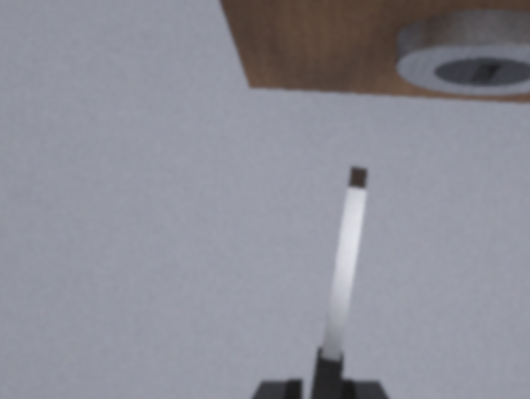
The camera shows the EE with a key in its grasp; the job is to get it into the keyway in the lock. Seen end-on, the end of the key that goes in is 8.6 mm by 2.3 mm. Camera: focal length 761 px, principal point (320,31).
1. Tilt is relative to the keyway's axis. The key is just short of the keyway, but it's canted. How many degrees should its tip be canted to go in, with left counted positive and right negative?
+7°
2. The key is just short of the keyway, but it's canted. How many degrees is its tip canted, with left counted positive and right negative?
-7°
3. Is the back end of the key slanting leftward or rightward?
It slants leftward.
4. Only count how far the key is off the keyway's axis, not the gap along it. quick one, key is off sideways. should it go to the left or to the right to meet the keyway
to the right
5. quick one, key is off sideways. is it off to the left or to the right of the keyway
to the left
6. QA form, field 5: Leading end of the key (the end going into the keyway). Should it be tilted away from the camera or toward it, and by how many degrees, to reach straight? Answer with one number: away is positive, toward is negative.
4°
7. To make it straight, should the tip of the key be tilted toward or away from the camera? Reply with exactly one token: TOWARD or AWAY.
AWAY
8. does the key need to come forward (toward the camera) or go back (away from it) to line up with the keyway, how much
back, 6 mm
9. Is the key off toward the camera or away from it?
toward
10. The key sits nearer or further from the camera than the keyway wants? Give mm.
Nearer, 6 mm.
